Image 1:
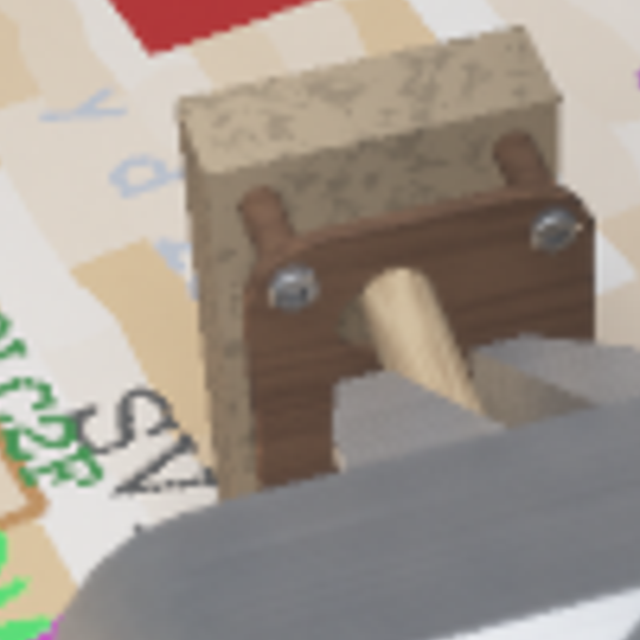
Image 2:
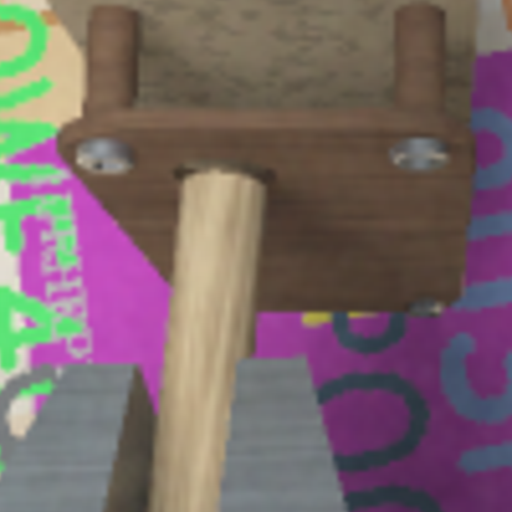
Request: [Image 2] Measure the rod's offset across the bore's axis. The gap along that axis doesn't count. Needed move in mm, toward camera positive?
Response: -5 mm

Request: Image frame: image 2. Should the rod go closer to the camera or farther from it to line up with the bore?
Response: Farther

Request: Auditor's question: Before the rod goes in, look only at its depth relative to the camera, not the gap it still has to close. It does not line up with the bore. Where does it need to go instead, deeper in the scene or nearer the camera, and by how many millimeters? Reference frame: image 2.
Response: Deeper in the scene, 5 mm

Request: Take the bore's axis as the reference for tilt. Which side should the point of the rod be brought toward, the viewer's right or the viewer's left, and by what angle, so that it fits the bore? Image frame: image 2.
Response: The viewer's left, 3.3°

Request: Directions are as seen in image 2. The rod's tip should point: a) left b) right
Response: a

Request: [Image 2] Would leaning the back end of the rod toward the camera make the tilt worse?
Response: Yes

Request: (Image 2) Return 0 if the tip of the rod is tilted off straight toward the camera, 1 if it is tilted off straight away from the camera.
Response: 1
